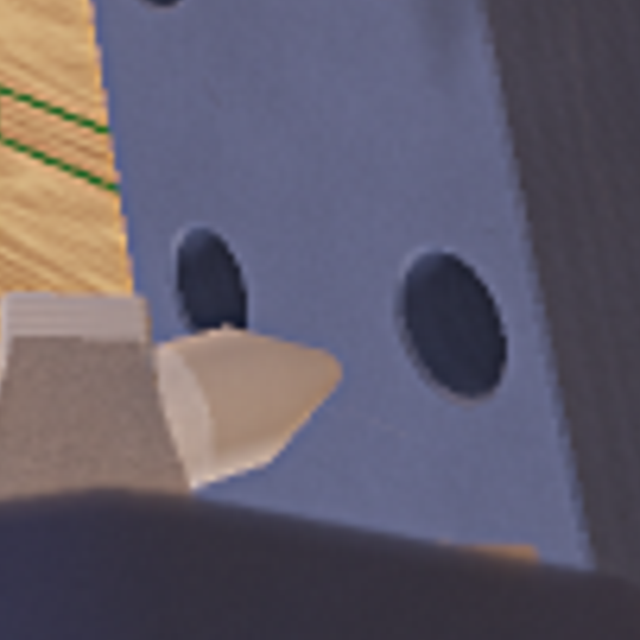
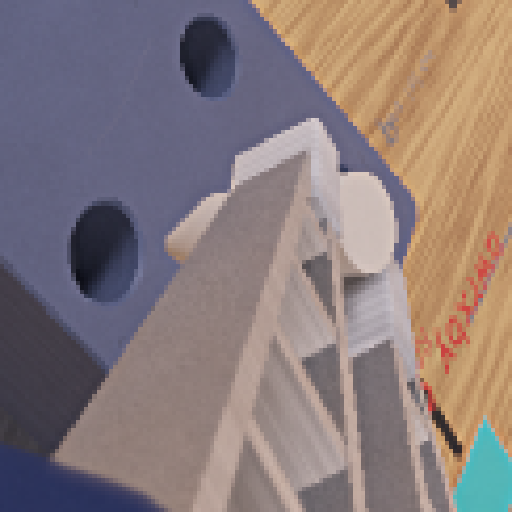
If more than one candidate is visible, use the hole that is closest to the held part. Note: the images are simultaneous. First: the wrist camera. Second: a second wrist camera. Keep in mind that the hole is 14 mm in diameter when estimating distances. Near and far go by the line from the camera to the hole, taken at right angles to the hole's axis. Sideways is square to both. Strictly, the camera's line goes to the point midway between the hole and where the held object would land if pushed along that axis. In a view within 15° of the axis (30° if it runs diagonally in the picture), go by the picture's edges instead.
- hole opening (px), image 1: [447, 325]
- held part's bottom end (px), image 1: [330, 368]
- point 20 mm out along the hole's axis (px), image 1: [292, 371]
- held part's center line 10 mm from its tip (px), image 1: [247, 393]
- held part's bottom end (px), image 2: [172, 245]
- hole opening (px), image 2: [107, 252]
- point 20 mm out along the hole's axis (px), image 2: [194, 241]
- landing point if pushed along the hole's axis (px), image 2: [103, 253]
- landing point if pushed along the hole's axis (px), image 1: [452, 331]
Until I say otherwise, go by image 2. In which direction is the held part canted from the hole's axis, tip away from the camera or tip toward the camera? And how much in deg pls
0°
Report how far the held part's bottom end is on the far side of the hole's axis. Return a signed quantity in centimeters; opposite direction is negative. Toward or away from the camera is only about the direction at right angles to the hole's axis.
-0.08
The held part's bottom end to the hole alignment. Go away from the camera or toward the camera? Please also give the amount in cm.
0.08 cm away
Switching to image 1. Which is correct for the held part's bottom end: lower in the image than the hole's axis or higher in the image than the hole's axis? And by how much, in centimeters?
0.07 cm lower
